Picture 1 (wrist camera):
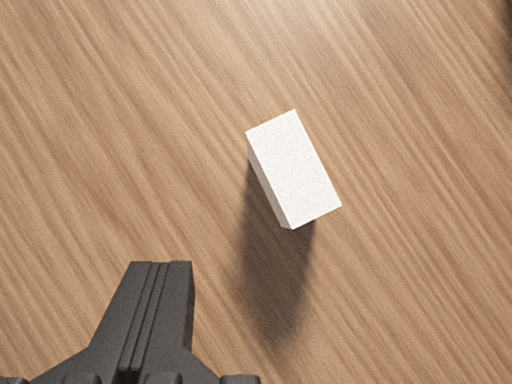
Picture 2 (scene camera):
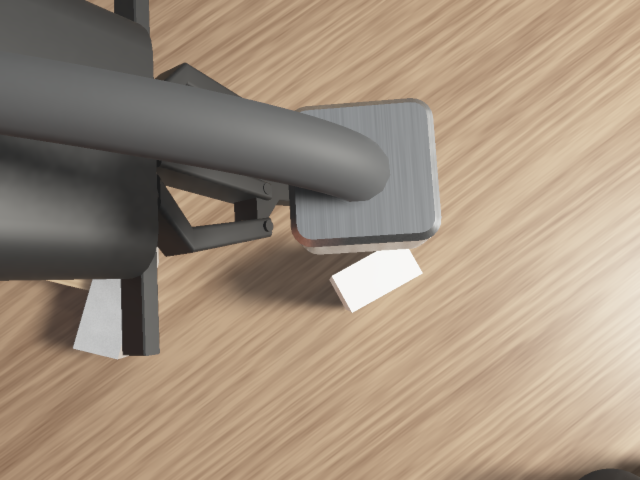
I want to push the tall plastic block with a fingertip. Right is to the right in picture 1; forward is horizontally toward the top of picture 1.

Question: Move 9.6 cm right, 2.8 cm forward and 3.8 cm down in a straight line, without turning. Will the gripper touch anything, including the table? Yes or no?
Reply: No
